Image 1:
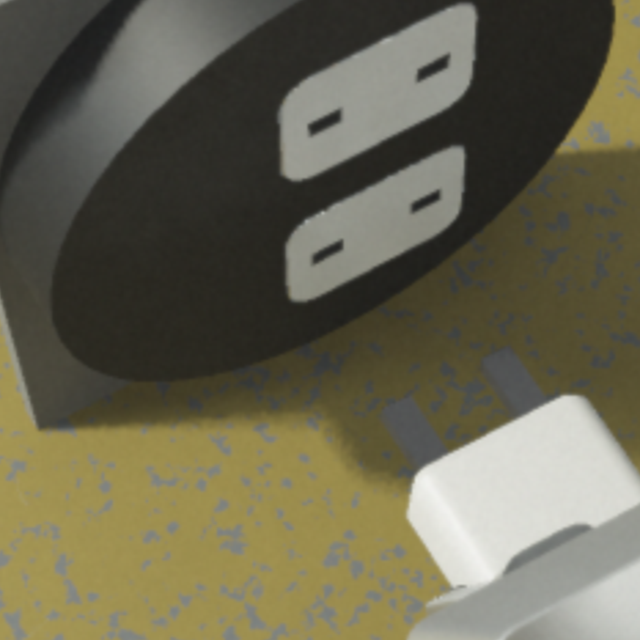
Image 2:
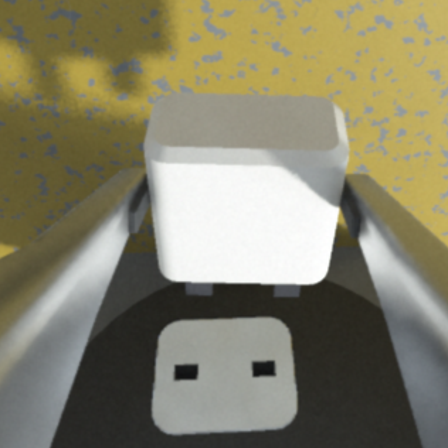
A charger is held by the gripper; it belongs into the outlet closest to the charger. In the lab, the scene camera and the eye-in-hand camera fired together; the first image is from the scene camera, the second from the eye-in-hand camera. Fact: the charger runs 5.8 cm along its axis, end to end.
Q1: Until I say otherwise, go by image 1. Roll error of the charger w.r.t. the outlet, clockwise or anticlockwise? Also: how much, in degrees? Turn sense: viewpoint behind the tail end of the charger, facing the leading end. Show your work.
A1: Across its leading end, its midline runs from [379, 412] to [506, 348]
Matched to the outlet, that would run from [379, 414] to [507, 346]
So it's rolled about 3° clockwise
Answer: 3° clockwise

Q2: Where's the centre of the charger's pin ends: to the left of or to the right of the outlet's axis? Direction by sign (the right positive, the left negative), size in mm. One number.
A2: -6.0

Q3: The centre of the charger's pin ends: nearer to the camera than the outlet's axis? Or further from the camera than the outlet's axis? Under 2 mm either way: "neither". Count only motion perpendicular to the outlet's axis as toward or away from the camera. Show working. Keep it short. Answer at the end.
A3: Image 1: leading end at [443, 380], outlet at [376, 226]
Image 2: leading end at [242, 289], outlet at [225, 370]
Let g be the gap along the axis, d the offset away from image 1's camera, and s the offset to the right in image 1
s ≈ -6.0 mm
In image 1 it looks 31.0 mm out along the axis: 0.9 g + 0.43 d = 31.0
In image 2 it looks 18.3 mm out along the axis: 0.42 g + 0.87 d - 0.26 s = 18.3
Solving: g = 32.8 mm, d = 3.4 mm
Answer: Further
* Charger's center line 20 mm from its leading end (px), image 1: [500, 463]
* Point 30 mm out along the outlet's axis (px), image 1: [458, 346]
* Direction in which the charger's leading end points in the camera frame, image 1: [-0.51, -0.78, 0.36]
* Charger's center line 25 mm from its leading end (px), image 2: [244, 228]
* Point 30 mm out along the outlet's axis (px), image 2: [224, 314]
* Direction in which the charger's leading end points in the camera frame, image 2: [-0.04, 0.78, 0.63]
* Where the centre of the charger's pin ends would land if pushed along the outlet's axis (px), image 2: [241, 351]
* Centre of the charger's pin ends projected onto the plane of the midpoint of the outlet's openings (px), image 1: [355, 250]

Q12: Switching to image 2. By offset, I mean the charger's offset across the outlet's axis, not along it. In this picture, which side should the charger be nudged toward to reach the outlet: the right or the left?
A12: It should be nudged toward the left.

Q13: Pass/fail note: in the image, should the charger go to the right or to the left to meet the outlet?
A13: To the left

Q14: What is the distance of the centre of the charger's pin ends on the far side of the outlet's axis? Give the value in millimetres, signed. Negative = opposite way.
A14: 5.3
